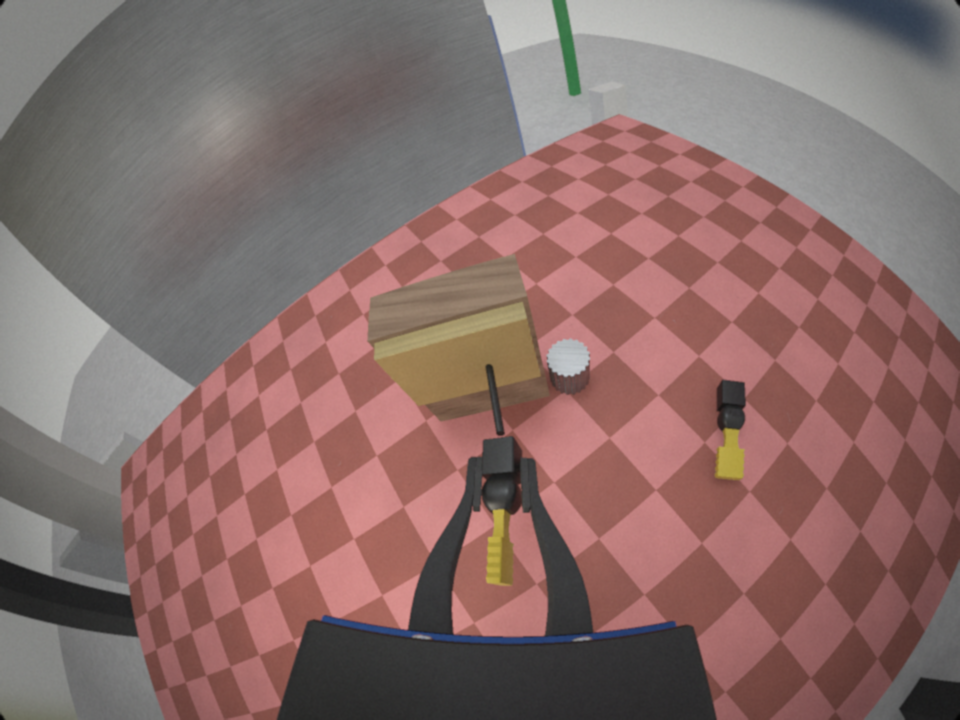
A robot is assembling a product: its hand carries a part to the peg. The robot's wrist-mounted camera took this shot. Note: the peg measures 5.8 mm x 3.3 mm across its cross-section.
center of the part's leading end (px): (503, 445)
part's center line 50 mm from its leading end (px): (500, 576)
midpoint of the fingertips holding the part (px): (501, 460)
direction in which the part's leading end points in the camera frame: [0.04, -0.79, 0.61]
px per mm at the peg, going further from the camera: 0.9
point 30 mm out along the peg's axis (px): (513, 509)
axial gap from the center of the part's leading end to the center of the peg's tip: 4.4 mm
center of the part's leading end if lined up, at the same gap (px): (502, 444)
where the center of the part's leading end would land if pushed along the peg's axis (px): (501, 434)

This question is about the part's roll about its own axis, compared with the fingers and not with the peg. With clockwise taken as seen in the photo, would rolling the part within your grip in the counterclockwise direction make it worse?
Yes

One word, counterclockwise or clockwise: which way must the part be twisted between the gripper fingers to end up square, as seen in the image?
clockwise

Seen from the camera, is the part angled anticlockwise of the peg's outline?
Yes

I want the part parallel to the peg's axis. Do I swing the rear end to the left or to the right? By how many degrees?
right, 9°

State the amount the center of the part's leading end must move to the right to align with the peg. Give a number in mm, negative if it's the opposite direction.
-0.2

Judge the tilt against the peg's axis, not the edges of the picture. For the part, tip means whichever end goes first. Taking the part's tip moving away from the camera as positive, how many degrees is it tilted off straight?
6°

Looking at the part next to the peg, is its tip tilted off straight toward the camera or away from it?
Its tip is tilted off away from the camera.
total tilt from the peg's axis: 11°
